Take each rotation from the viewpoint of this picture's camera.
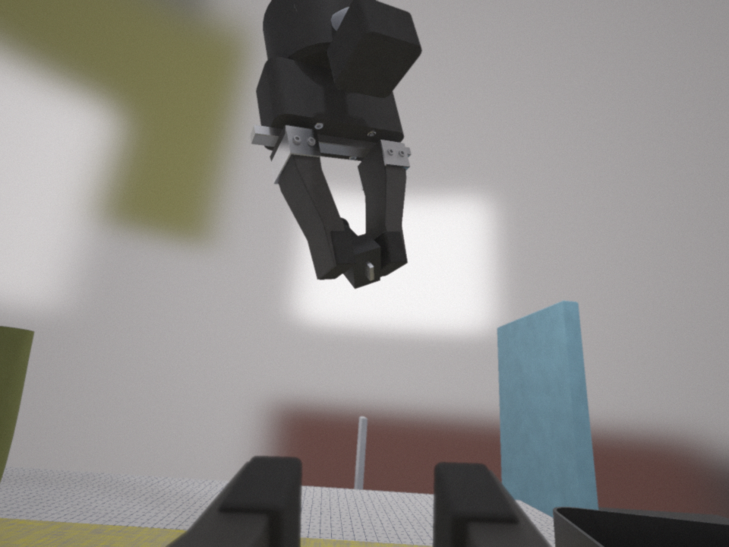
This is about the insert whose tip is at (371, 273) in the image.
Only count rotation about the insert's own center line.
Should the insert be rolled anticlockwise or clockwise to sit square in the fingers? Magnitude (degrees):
Clockwise, 17.3°
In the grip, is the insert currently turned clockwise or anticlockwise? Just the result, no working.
Anticlockwise
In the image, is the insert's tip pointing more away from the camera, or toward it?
Toward
